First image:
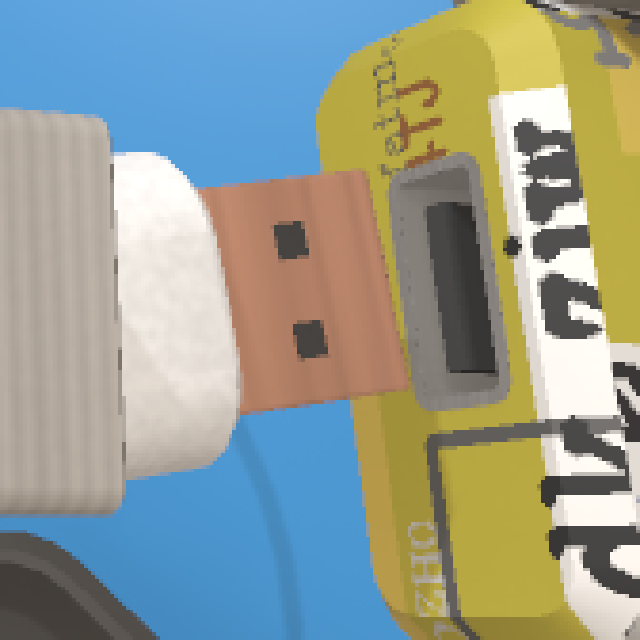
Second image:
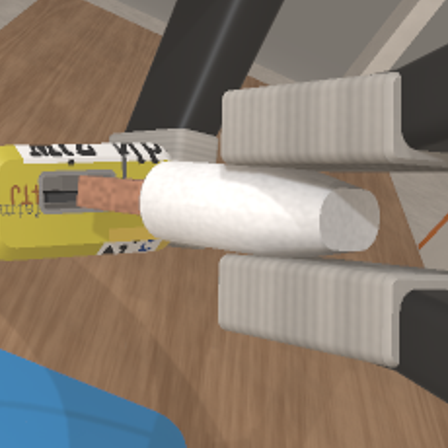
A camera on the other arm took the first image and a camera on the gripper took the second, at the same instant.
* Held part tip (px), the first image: (361, 282)
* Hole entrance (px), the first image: (446, 282)
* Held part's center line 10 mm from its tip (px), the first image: (202, 303)
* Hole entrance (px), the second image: (78, 191)
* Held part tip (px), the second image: (106, 192)
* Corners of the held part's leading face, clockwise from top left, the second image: (77, 175), (136, 178), (134, 209), (75, 206)
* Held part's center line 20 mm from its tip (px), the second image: (239, 207)
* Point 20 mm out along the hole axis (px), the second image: (182, 195)
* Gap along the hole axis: 6 mm
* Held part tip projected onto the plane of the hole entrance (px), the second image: (79, 191)
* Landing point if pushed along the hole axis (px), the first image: (447, 287)
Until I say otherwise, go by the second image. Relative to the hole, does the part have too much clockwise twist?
Yes.
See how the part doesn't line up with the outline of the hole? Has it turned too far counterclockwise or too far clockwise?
clockwise
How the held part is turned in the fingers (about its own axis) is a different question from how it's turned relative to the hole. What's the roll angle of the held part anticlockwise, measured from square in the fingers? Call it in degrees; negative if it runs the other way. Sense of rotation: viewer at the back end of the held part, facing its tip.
0
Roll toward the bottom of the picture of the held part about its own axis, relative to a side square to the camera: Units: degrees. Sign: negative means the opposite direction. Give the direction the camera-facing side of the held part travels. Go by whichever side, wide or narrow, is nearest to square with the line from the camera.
2
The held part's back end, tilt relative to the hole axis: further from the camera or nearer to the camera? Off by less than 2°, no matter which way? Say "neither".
Further
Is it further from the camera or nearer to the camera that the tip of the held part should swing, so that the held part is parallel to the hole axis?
Further
